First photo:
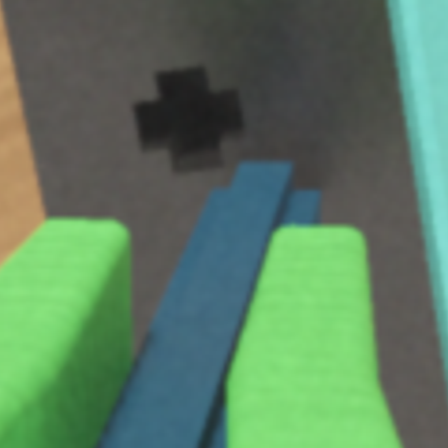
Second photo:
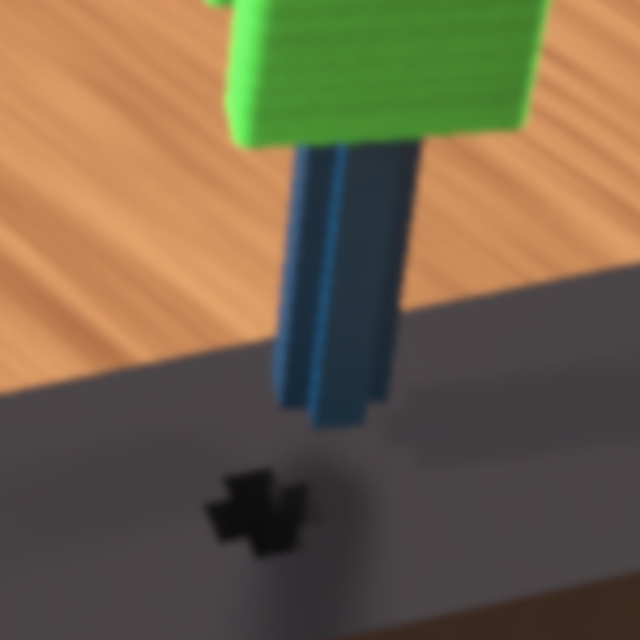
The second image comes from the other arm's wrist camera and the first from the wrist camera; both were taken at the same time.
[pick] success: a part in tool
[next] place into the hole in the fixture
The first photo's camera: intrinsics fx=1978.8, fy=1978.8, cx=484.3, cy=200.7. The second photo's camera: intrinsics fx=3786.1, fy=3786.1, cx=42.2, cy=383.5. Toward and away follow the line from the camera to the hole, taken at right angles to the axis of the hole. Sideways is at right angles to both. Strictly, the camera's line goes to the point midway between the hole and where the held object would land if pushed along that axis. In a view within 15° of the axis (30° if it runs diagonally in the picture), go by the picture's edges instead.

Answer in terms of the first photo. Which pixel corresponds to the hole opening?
(189, 120)

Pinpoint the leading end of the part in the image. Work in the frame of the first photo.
(267, 212)

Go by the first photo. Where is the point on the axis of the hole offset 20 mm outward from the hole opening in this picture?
(157, 186)

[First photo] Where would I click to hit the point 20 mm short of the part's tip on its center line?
(238, 294)

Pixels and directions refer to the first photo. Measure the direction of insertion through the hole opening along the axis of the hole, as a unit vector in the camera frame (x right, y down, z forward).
[-0.02, -0.29, 0.96]

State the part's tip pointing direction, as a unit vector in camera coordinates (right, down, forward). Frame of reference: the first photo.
[0.00, -0.29, 0.96]

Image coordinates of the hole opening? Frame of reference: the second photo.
(264, 512)

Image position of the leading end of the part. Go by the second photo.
(329, 390)

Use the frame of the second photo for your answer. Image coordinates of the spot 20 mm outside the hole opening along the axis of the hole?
(278, 345)

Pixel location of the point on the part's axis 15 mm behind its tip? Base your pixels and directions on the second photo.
(344, 264)

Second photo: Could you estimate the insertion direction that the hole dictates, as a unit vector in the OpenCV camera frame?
[-0.01, 0.67, 0.74]

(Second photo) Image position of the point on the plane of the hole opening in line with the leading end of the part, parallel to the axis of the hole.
(324, 441)

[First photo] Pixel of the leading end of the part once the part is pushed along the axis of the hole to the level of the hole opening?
(273, 191)

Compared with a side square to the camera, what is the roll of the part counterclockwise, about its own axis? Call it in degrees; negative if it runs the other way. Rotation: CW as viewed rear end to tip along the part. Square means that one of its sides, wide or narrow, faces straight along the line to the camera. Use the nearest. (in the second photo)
15

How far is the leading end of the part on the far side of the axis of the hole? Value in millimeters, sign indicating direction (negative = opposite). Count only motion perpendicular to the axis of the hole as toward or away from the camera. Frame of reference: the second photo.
8.3

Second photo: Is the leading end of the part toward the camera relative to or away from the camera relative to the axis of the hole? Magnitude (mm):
away, 8.3 mm

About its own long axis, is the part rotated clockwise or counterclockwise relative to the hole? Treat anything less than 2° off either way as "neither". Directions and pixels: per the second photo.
clockwise

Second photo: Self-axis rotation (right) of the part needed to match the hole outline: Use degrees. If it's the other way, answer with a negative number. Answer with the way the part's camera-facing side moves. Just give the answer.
9

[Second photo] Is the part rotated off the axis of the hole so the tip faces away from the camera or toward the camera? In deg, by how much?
away, 1°
